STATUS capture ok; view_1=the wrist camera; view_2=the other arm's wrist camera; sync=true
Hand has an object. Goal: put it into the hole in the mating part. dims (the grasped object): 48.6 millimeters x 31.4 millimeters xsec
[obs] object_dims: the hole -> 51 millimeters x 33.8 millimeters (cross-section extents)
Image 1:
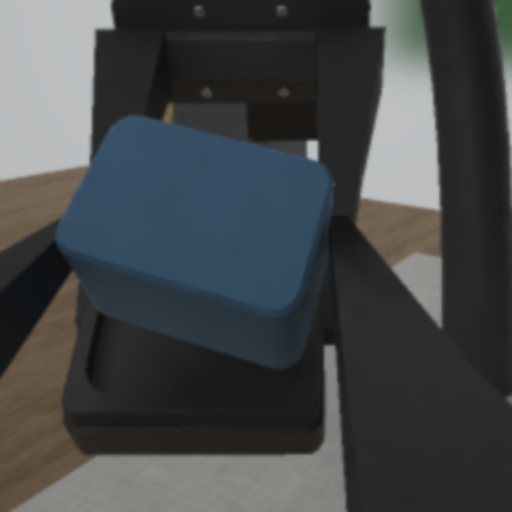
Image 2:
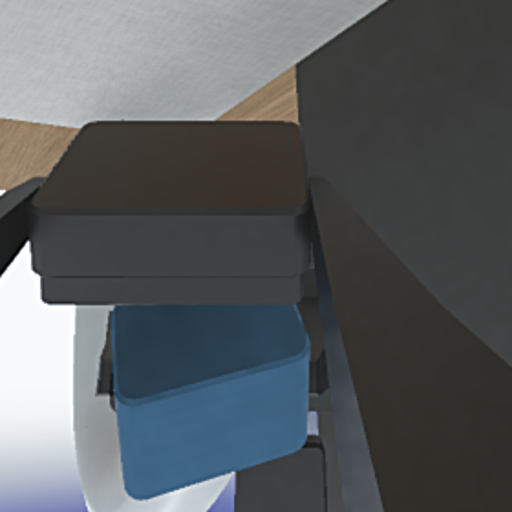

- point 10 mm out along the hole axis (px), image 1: (194, 298)
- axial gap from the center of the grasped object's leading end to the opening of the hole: 22.9 mm
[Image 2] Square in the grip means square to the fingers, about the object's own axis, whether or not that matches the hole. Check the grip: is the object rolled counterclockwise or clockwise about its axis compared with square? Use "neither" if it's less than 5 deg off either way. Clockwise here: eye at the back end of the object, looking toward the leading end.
clockwise
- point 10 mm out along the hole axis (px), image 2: (184, 281)
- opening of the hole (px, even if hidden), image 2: (183, 245)
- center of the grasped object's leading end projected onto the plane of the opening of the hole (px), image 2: (206, 245)
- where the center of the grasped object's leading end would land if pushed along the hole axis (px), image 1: (222, 318)
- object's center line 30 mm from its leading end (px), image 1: (199, 211)
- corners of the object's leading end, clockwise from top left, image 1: (147, 186), (330, 237), (294, 371), (90, 306)
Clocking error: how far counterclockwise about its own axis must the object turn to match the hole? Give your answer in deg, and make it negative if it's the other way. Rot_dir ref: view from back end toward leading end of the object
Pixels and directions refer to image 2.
16
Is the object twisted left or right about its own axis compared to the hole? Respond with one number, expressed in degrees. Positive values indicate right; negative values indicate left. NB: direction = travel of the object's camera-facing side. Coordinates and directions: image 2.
16
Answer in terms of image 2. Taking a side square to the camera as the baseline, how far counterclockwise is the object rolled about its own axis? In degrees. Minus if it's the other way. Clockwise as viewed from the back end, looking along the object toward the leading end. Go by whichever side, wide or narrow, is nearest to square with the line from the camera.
-9
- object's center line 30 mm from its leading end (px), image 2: (211, 408)
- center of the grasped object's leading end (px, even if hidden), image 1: (214, 270)
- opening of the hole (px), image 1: (199, 318)
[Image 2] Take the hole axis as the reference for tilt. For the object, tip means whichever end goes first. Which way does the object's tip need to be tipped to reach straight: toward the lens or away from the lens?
Away from the lens, by 7°.
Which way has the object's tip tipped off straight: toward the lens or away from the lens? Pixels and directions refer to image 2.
Toward the lens, by 7°.
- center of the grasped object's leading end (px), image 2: (207, 324)
